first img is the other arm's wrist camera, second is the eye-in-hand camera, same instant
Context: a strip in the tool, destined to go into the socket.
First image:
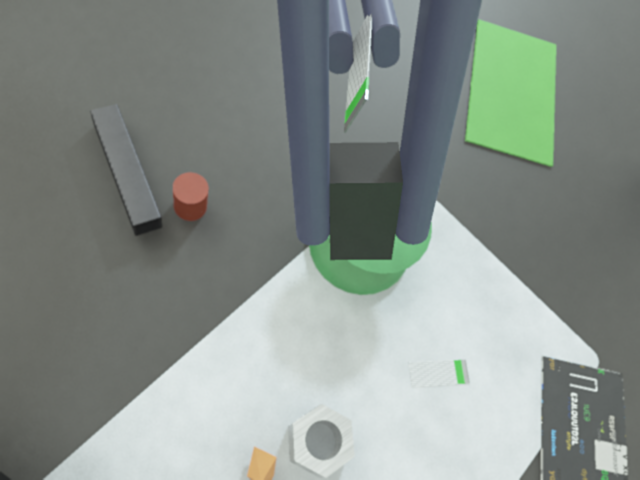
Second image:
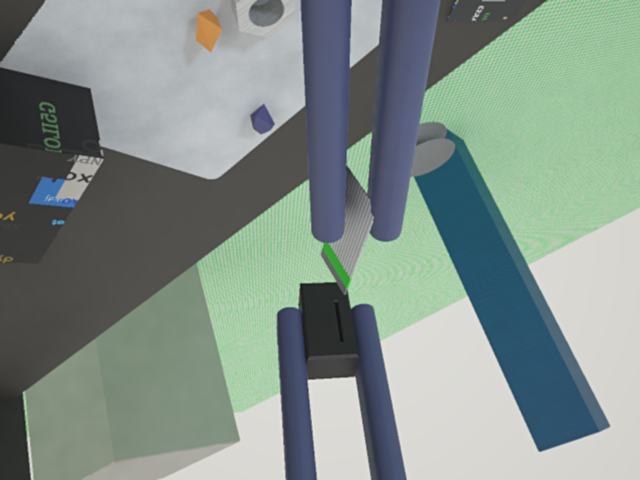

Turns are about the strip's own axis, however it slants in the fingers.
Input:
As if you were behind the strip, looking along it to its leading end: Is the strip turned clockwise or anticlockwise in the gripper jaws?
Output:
anticlockwise
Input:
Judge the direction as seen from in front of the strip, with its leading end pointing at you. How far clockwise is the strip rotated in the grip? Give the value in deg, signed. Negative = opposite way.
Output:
27
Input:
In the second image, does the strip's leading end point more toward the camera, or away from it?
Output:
away
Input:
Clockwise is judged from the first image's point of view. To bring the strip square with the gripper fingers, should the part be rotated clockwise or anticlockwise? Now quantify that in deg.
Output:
anticlockwise, 27°
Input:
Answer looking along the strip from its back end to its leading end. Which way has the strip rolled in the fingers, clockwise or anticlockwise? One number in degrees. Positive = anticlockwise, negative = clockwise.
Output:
27
